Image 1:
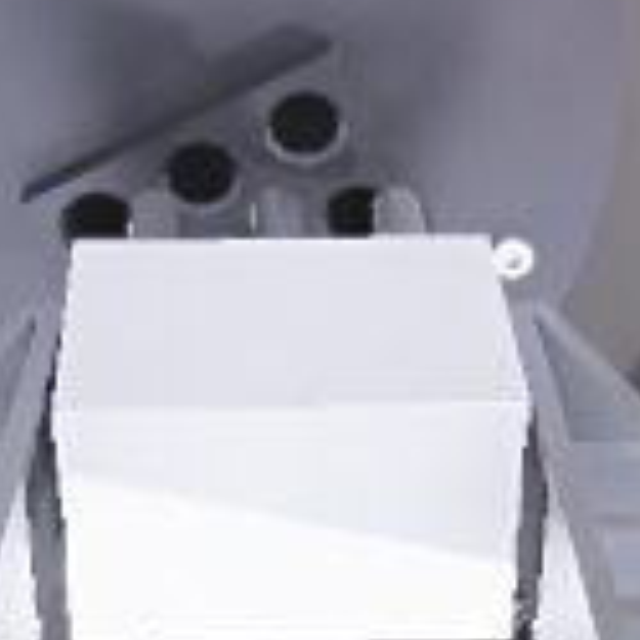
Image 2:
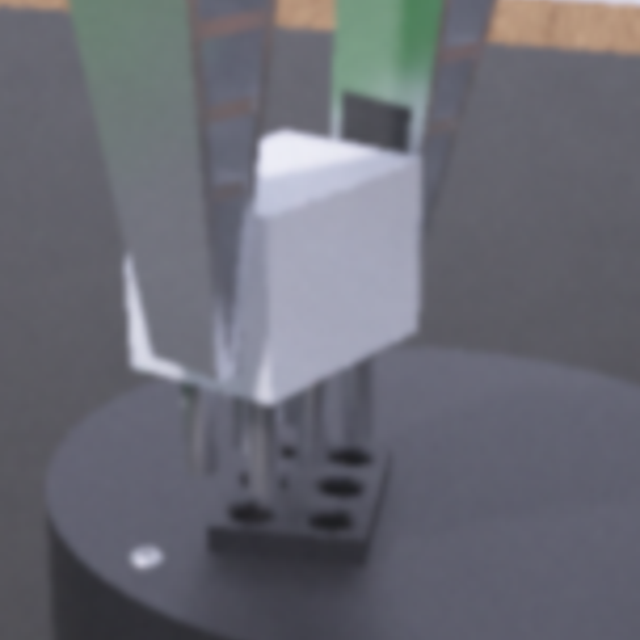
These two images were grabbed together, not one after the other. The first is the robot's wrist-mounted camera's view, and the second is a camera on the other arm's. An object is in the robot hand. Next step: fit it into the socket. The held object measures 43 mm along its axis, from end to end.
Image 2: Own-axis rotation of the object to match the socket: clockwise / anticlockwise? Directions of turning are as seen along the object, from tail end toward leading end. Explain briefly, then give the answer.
Across its leading end, its midline runs from (241, 442) to (321, 466)
Matched to the socket, that would run from (231, 451) to (330, 457)
So it's rolled about 28° clockwise
=> Anticlockwise
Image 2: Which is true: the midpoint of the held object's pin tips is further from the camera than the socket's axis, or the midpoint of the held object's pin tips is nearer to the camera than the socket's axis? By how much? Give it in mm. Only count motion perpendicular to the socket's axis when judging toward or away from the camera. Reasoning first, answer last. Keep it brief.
Image 2: leading end at (280, 454), socket at (303, 483)
Image 1: leading end at (275, 260), socket at (229, 223)
Let g be the gap along the axis, d the offset away from image 2's camera, and s the offset to the right in image 2
s ≈ -3.6 mm
In image 2 it looks 4.2 mm out along the axis: 0.91 g + 0.42 d = 4.2
In image 1 it looks 4.8 mm across the axis (right is positive): -0.79 d - 0.61 s = 4.8
Solving: g = 6.1 mm, d = -3.3 mm
=> Nearer, 3.3 mm
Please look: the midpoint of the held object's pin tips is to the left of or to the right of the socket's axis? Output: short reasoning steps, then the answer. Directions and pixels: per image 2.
Leading end at (280, 454), socket at (303, 483)
Gap along the axis ≈ 6.2 mm
Pushed straight in, it lands at (279, 491)
Its miss has a component of 23.1 px to the left
Scale that way ≈ 6.42 px/mm
Offset = 23.1 / 6.42 = 3.6 mm
=> Left
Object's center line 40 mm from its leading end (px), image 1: (290, 508)
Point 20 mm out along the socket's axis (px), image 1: (226, 322)
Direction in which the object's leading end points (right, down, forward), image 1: [-0.04, -0.55, 0.84]
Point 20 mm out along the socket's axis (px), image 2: (307, 361)
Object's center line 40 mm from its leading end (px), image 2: (276, 193)
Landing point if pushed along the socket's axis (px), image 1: (275, 231)
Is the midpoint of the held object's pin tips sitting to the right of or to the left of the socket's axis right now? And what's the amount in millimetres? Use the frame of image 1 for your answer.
Right, 4.8 mm
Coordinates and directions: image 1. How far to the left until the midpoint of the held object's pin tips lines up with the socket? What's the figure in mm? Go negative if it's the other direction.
4.8
